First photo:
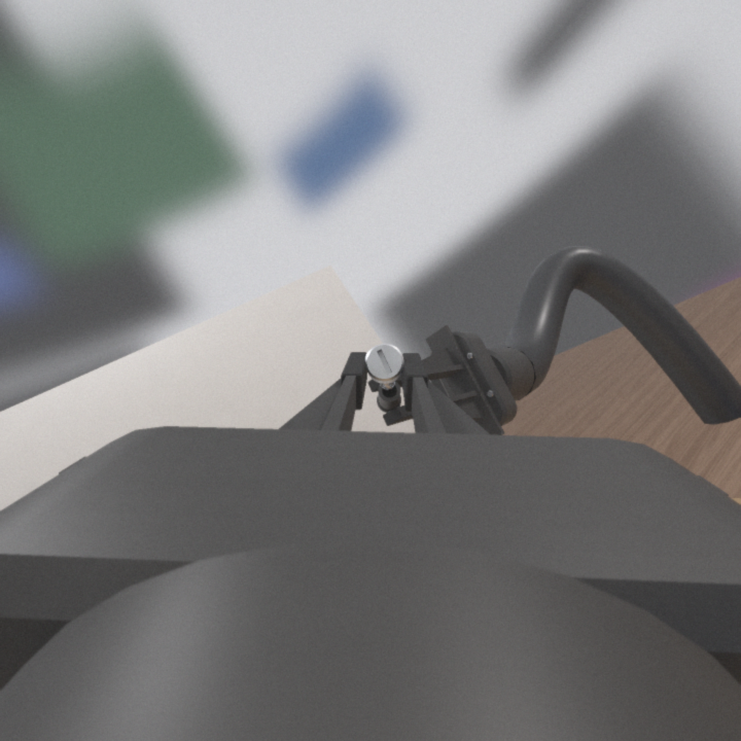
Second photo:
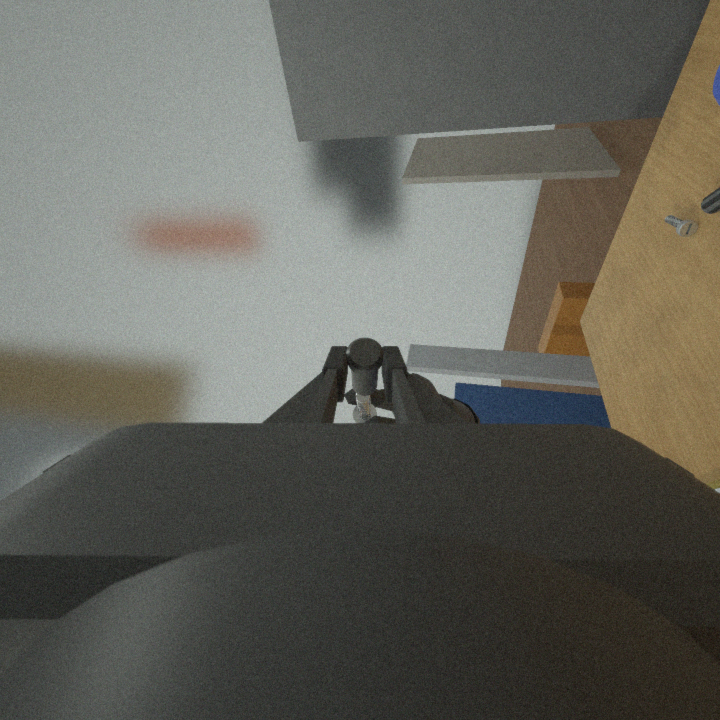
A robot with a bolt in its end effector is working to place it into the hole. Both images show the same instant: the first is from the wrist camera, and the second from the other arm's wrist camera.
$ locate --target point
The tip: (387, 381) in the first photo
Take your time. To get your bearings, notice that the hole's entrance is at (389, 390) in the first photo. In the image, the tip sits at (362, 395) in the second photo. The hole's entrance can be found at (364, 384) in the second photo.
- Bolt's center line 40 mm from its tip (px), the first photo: (384, 362)
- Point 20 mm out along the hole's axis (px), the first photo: (389, 382)
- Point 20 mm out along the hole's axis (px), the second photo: (364, 398)
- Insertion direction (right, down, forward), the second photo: [-0.01, -0.45, -0.89]
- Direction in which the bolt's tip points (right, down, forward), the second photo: [-0.04, -0.41, -0.91]
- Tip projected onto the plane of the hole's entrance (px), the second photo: (362, 382)
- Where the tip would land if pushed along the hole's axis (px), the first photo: (387, 389)

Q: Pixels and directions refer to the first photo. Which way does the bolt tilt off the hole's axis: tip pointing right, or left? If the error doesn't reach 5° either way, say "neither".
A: neither

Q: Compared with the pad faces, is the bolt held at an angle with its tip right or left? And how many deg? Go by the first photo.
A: Right, 2°

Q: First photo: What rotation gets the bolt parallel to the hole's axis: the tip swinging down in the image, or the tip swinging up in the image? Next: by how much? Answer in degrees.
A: Down, 3°

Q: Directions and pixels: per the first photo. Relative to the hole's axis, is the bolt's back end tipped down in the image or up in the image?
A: Down

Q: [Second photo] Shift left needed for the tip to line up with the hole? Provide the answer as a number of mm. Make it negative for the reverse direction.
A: -1.0

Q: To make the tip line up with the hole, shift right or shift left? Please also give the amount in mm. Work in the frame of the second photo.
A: Right, 1.0 mm
